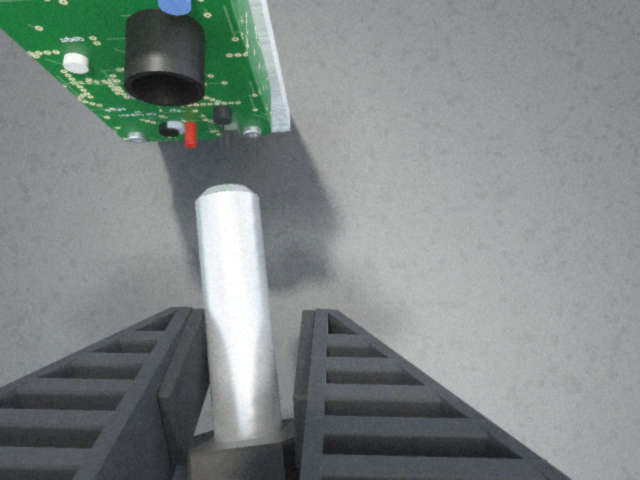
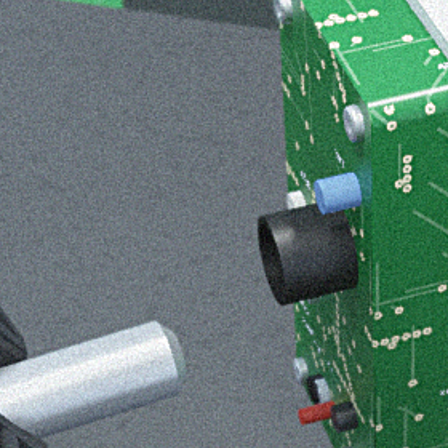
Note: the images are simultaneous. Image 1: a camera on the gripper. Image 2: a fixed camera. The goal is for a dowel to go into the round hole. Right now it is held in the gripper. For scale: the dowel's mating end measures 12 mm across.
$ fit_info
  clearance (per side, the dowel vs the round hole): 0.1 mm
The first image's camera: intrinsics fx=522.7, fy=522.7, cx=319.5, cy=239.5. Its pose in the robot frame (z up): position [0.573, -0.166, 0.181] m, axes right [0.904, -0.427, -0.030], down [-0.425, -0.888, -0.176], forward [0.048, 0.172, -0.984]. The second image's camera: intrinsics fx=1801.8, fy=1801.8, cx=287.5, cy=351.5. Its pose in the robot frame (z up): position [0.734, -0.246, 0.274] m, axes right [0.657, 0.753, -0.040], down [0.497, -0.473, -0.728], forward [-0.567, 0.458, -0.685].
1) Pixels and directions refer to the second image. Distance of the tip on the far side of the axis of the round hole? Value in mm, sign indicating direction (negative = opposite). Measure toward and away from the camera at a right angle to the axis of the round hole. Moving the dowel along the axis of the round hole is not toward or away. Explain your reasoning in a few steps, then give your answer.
The second image: tip at [177, 354], round hole at [271, 261]
The first image: tip at [226, 190], round hole at [165, 90]
Let g be the gap along the axis, d the offset away from the second image's camera, and s the offset downward in the second image
s ≈ 10.6 mm
In the second image it looks 17.4 mm out along the axis: 0.98 g + 0.2 d = 17.4
In the first image it looks 11.4 mm across the axis (right is positive): -0.49 d + 0.87 s = 11.4
Solving: g = 18.7 mm, d = -4.4 mm
Final answer: -4.4

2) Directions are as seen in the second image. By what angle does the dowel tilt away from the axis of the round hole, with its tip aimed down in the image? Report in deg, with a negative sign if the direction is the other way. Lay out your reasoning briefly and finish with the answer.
Tip at [177, 354]
20 mm back along its center line: [53, 393]
If it were straight, that would be at [50, 386]
The difference has a component of 7.3 px down in the image
At about 6.6 px/mm, that's 7.3 / 6.6 = 1.1 mm
Its tail end leans asin(1.1 / 20) = 3° that way, so its tip points up in the image
Final answer: -3

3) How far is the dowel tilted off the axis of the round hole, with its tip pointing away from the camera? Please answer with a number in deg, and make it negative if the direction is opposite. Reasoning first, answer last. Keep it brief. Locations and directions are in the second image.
If it were straight, the dowel would be seen about 82° from end-on
It's seen about 78° from end-on
Its tail end leans 82 - 78 = 4° toward the camera, so its tip points away from the camera
Final answer: 4

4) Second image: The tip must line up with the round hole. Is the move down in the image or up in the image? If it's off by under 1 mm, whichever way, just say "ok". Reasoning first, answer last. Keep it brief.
Tip at [177, 354], round hole at [271, 261]
Gap along the axis ≈ 18.8 mm
Pushed straight in, it lands at [293, 325]
Its miss has a component of 67.8 px down in the image
Scale that way ≈ 6.37 px/mm
Offset = 67.8 / 6.37 = 10.6 mm
Final answer: up

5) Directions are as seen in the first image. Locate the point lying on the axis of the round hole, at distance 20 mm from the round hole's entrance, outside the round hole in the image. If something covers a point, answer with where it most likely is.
[163, 192]

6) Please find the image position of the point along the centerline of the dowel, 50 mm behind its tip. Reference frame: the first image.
[252, 466]

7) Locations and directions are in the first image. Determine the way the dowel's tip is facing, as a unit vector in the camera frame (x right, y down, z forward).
[-0.12, -0.98, 0.18]

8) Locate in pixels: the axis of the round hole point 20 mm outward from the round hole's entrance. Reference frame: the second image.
[149, 290]

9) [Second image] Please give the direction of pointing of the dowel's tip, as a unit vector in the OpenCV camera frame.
[0.92, -0.29, 0.26]

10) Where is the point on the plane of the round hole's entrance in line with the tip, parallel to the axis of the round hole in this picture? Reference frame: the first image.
[225, 98]
